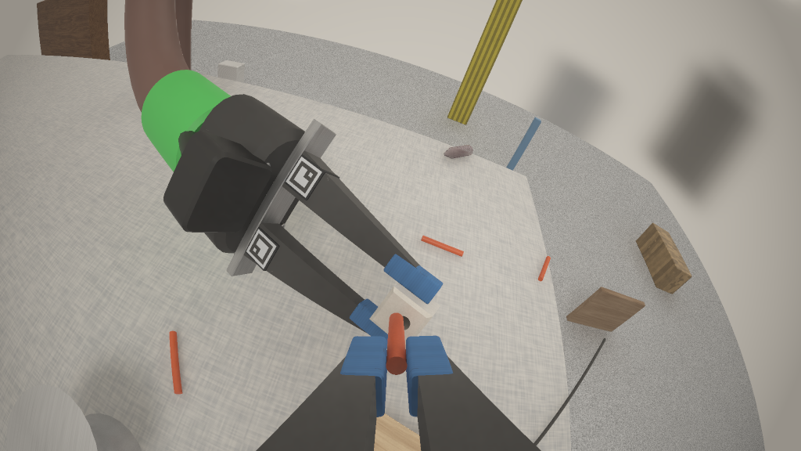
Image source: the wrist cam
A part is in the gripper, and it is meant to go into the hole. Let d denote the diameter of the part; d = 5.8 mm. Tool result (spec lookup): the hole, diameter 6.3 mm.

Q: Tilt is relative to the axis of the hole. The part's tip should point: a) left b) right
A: b
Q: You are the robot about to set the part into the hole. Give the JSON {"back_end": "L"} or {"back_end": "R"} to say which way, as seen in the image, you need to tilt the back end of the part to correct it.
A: {"back_end": "L"}
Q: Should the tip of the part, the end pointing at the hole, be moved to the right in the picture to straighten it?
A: Yes
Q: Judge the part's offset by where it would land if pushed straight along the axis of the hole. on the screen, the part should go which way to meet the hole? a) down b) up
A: a
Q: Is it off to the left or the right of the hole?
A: left
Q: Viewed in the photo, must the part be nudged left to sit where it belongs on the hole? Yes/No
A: No
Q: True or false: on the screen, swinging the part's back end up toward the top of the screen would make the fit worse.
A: False
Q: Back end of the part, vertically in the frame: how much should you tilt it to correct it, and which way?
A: 3.2°, up
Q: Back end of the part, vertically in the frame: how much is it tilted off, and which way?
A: 3.2°, down
